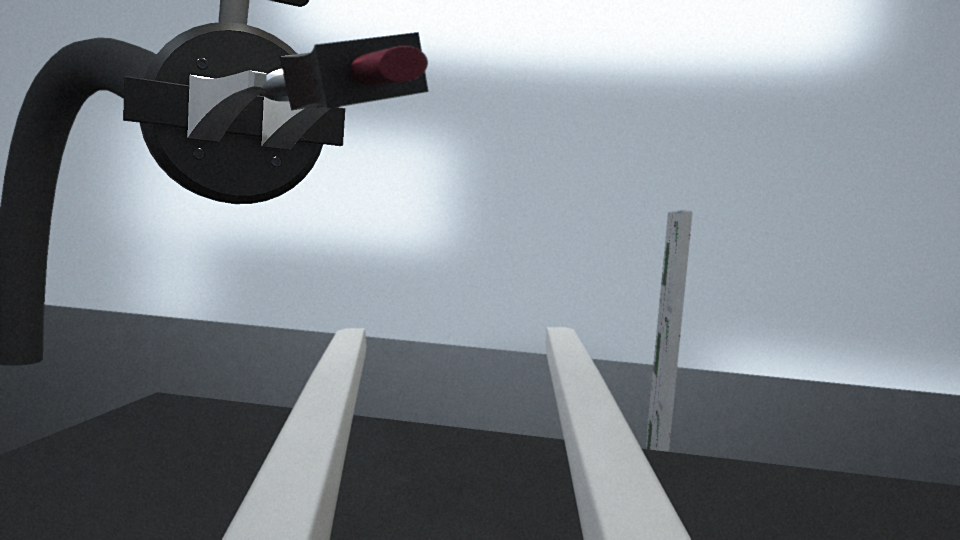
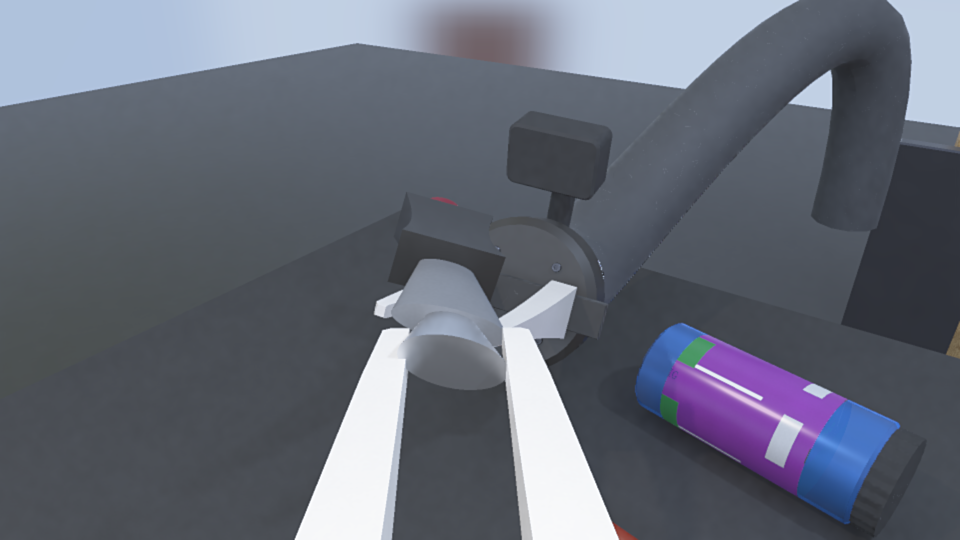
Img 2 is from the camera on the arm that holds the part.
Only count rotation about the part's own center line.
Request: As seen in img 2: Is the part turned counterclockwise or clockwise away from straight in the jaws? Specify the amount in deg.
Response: 17 deg clockwise
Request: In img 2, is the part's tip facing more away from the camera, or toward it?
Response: Away
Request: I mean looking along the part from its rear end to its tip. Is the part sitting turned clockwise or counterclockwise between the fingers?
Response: Clockwise
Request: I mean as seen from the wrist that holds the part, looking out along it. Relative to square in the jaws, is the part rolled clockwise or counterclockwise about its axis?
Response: Clockwise
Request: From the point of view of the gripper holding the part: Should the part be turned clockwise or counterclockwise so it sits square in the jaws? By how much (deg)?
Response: 17 deg counterclockwise
